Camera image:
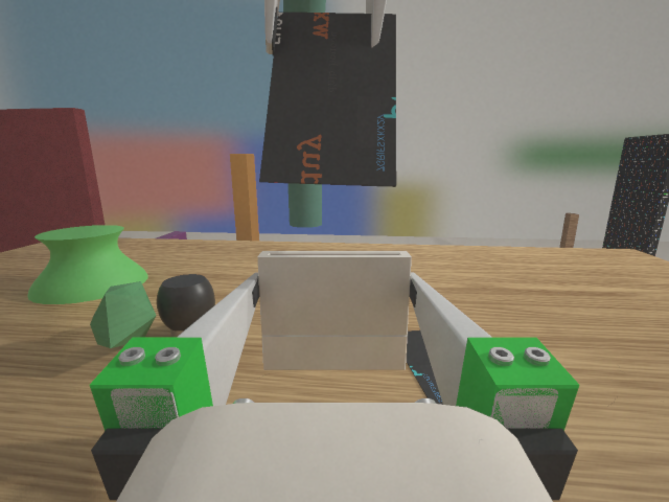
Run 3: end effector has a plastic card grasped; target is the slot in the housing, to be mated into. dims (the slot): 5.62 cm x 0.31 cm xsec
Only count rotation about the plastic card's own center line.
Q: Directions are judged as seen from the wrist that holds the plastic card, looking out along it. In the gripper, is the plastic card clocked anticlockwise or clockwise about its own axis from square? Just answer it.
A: Clockwise

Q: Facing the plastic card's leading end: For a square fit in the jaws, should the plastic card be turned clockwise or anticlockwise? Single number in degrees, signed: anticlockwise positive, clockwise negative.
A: -9
